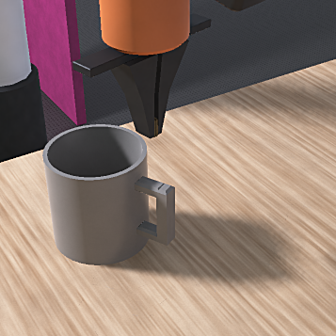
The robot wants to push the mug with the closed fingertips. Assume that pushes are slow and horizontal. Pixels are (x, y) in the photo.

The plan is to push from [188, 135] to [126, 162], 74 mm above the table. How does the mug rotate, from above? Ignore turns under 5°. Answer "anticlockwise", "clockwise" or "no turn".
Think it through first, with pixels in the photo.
In the photo, it goes mostly left.
The center of mass is at [105, 202]. Projected to the push's height, it's at [101, 160].
The push's line passes below the center of mass.
Pushing left, below the center of mass, turns it clockwise.
Answer: clockwise
